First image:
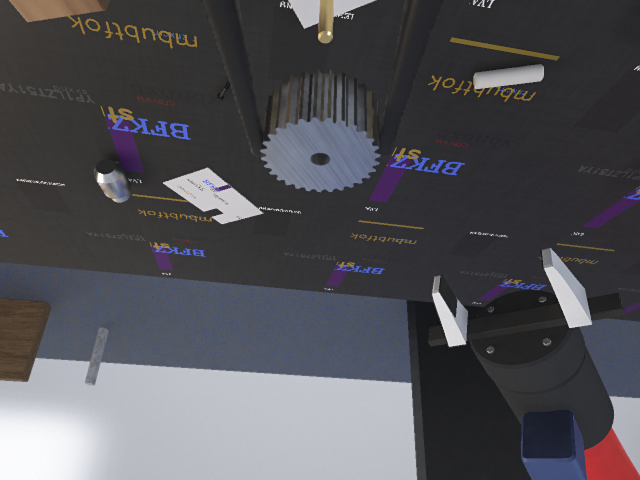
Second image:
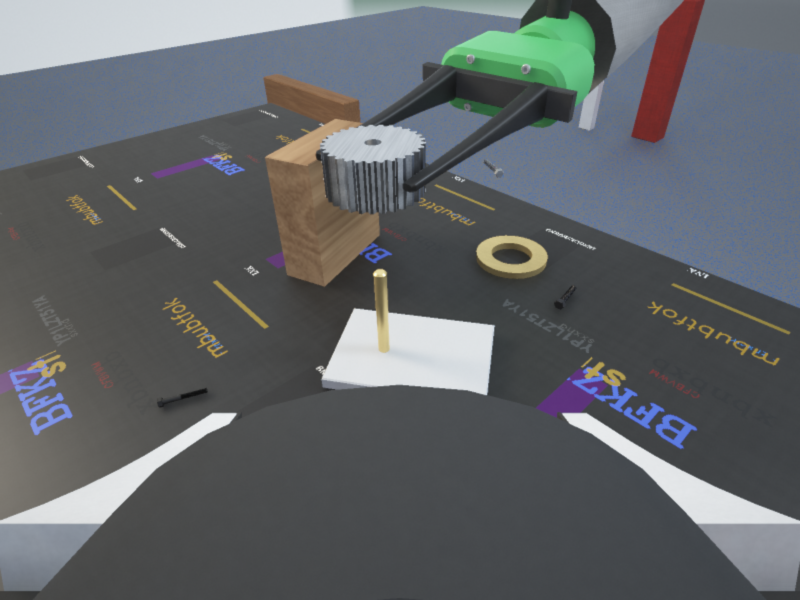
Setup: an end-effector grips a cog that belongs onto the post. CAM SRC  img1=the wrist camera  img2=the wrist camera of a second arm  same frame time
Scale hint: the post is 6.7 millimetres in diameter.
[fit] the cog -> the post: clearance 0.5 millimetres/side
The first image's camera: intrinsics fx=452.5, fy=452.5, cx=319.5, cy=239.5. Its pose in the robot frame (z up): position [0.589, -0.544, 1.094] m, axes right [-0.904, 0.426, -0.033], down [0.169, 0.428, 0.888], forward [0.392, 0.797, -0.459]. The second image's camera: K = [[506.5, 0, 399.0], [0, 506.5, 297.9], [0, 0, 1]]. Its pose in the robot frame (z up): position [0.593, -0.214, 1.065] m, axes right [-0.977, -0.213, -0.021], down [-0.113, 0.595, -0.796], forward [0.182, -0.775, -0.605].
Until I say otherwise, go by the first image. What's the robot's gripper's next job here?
It's lined up and straight, so guide it straight on.
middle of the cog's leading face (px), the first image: (322,114)
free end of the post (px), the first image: (325,38)
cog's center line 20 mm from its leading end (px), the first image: (320,153)
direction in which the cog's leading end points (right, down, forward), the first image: [0.03, -0.89, 0.46]
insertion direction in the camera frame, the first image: [0.03, -0.89, 0.46]
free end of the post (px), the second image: (379,271)
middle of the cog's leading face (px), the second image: (375,191)
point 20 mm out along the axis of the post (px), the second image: (378,237)
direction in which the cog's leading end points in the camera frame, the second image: [0.02, 0.80, 0.60]
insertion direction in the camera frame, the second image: [0.02, 0.80, 0.61]
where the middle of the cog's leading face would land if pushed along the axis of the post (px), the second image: (379,271)
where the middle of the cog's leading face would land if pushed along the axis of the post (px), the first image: (325,38)
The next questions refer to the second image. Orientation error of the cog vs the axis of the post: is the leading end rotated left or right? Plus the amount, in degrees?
0°
